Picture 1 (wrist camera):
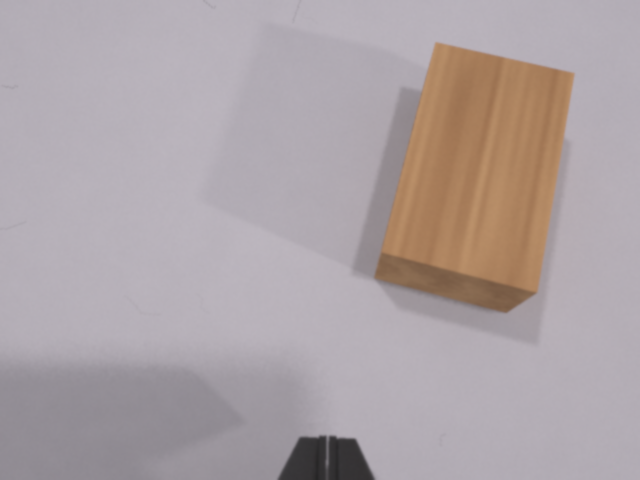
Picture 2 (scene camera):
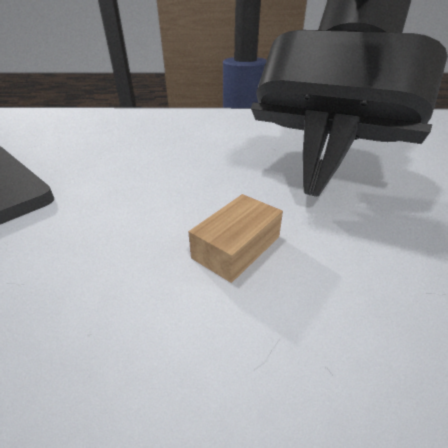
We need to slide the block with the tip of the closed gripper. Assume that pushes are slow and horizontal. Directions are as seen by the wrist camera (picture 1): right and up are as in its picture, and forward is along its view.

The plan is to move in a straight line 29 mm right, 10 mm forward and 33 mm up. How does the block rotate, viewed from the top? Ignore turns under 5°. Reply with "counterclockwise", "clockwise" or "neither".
counterclockwise

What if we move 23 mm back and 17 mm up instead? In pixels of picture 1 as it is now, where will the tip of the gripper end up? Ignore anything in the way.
(329, 388)

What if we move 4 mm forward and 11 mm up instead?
(327, 384)
